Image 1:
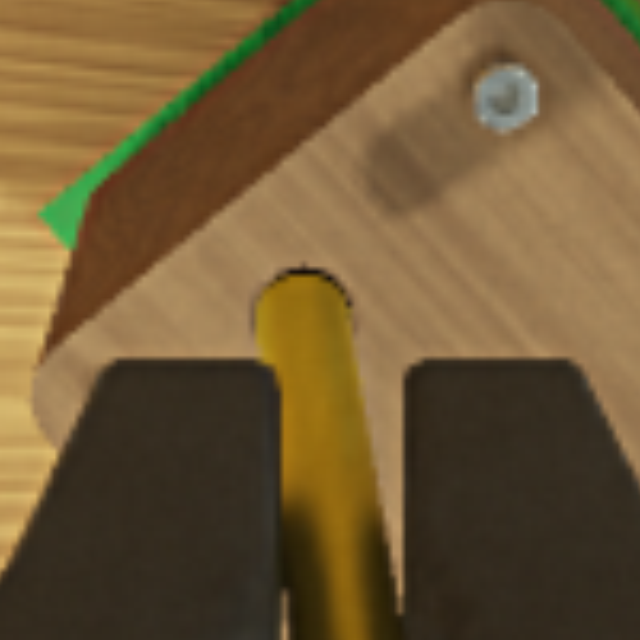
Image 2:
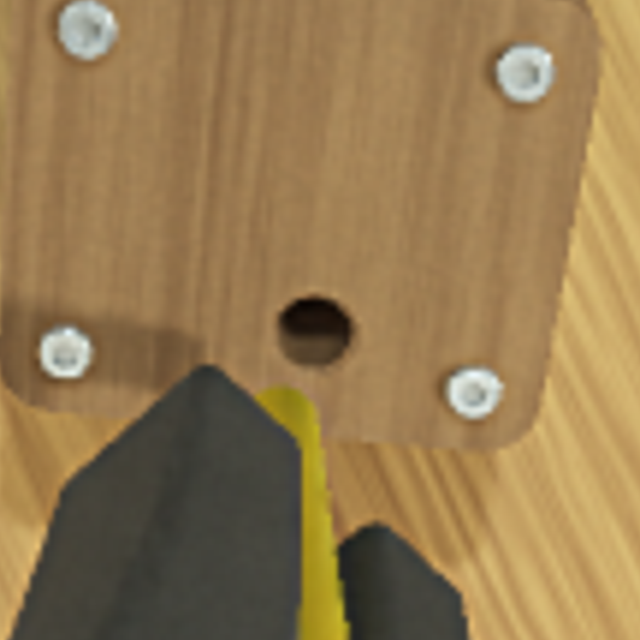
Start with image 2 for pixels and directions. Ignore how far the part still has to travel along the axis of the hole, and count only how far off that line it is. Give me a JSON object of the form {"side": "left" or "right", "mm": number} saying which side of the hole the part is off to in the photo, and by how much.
{"side": "left", "mm": 2.5}

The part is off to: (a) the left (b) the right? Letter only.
a

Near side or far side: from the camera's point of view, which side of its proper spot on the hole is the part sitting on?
Far side

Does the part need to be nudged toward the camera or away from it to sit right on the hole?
Toward it

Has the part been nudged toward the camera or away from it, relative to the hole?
Away from it
